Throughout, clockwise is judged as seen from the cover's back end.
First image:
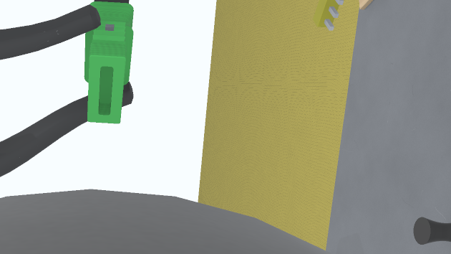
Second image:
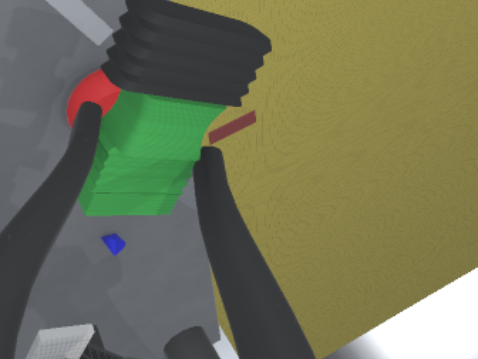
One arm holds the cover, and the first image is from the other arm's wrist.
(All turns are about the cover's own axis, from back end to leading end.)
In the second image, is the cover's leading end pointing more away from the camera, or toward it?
away
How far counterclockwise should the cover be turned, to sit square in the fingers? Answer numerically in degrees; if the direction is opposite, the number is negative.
-25
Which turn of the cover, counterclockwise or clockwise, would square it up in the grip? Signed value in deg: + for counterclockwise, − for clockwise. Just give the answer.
-25
